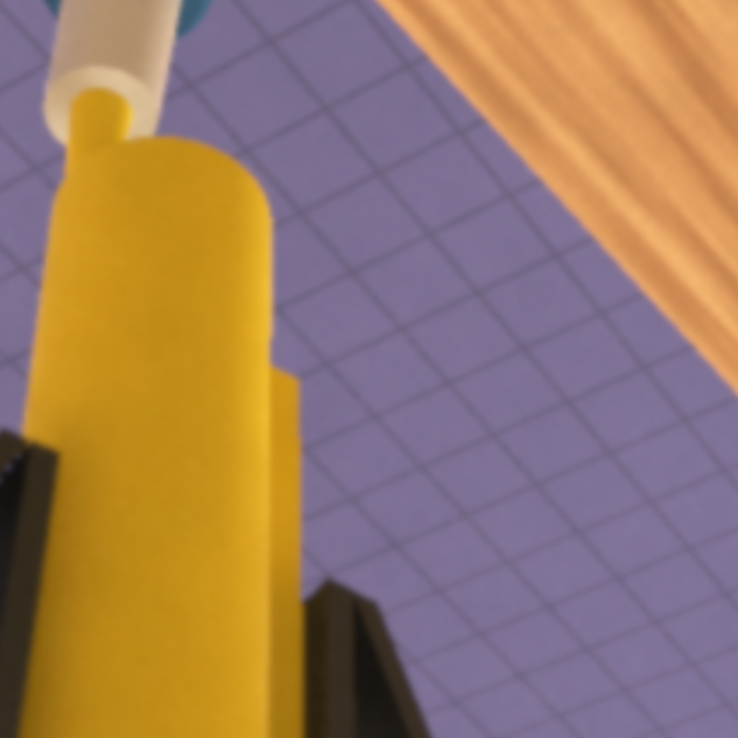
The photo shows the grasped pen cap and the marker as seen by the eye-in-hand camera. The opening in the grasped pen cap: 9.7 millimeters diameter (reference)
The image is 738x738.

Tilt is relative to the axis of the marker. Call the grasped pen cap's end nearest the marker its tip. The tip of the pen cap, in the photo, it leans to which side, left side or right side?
left
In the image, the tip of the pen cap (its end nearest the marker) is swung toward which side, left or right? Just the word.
left
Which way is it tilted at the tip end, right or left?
left
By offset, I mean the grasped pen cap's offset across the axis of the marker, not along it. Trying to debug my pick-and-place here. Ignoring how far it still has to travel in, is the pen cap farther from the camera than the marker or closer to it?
Closer
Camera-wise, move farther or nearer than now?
Farther
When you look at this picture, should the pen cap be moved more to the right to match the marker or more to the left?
left
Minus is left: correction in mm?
-5 mm
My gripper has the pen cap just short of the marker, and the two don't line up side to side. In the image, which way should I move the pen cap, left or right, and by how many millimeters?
Left, 5 mm
